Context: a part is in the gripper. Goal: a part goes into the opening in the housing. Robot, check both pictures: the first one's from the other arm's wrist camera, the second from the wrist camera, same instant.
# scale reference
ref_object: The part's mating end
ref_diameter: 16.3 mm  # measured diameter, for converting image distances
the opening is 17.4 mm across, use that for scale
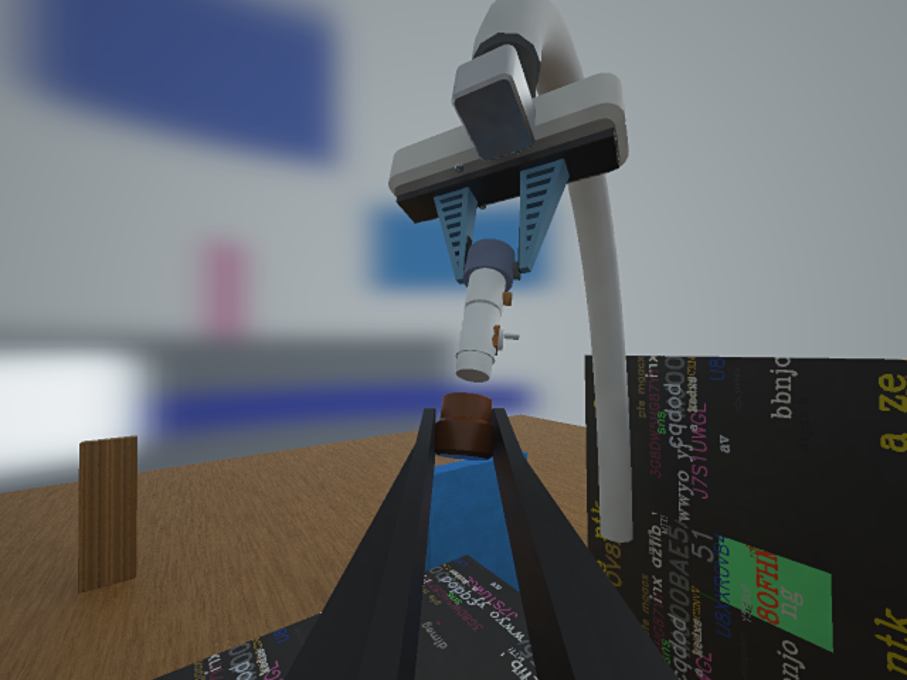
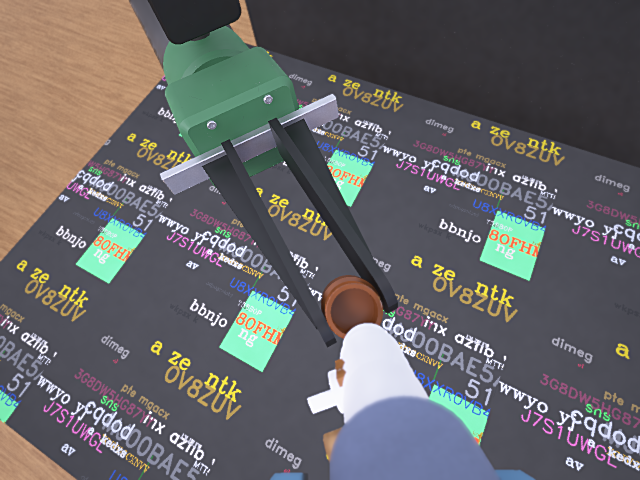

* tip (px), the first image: (472, 375)
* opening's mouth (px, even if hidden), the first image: (467, 398)
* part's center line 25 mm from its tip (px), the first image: (480, 328)
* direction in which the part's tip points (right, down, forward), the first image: [-0.17, 0.88, -0.45]
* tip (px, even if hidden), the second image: (367, 346)
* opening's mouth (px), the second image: (354, 312)
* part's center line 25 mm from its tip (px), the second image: (379, 385)
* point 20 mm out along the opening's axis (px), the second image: (361, 323)
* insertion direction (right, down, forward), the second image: [-0.01, 0.04, 1.00]
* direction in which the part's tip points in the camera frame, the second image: [0.02, -0.08, 1.00]
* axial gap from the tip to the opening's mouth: 12.8 mm
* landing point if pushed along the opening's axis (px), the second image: (362, 337)
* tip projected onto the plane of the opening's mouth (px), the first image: (470, 403)
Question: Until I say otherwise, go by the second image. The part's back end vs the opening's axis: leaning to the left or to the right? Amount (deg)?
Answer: left, 1.5 deg
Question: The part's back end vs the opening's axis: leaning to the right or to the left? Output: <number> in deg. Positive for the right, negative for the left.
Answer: -1.5
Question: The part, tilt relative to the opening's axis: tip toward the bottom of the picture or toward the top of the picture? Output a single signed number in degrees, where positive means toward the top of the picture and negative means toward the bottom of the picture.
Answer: 6.8
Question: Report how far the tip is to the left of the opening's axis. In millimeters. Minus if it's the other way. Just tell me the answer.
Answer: -2.8
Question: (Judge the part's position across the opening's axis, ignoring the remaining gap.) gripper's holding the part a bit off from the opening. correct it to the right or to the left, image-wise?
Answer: to the left
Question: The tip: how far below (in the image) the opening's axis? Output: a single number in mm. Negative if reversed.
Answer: 9.1
